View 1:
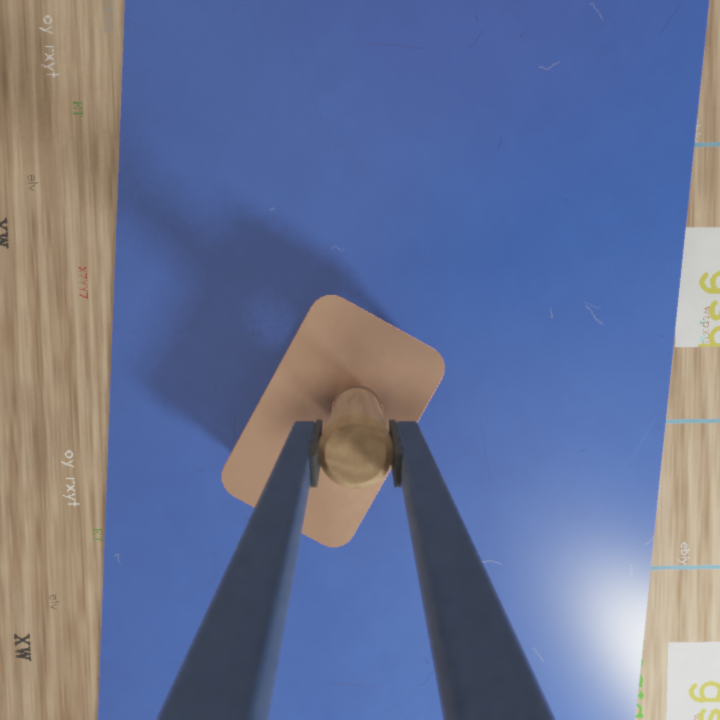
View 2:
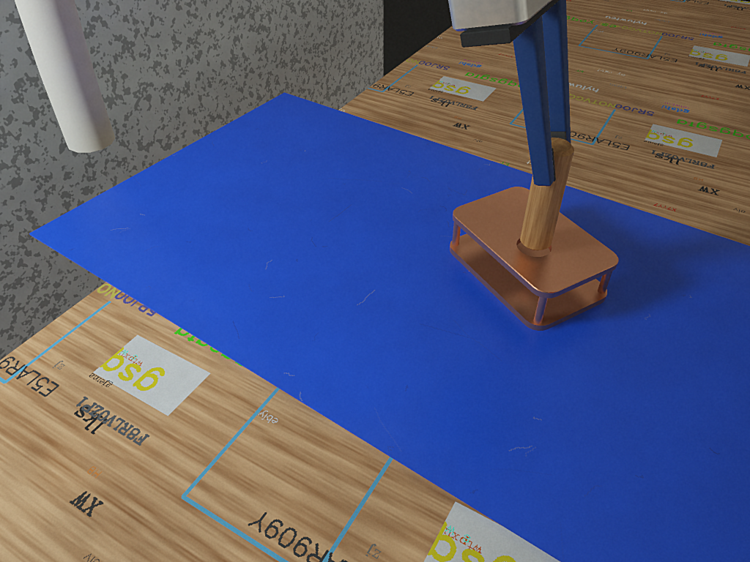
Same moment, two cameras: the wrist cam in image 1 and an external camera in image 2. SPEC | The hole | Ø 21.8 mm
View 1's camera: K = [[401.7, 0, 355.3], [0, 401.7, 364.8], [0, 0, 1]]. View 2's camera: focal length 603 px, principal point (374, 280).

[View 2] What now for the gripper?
It's lined up and straight, so slide it straight in.
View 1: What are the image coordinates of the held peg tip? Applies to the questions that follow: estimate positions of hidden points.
(356, 410)
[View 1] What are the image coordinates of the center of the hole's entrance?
(357, 410)
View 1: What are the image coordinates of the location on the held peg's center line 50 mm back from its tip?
(356, 437)
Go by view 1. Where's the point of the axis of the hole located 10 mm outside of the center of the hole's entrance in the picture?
(357, 414)
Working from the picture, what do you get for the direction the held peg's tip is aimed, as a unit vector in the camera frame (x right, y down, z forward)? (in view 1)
[0.01, -0.05, 1.00]
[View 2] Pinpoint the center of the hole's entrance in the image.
(534, 245)
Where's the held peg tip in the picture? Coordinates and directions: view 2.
(535, 242)
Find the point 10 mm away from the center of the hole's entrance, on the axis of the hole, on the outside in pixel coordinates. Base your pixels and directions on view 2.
(536, 233)
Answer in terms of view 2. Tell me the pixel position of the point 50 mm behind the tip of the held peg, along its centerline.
(550, 174)
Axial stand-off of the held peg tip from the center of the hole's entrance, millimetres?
2 mm
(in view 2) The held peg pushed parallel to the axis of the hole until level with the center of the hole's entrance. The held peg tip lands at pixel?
(534, 245)
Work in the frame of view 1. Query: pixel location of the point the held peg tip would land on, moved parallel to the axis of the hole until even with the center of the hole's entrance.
(356, 409)
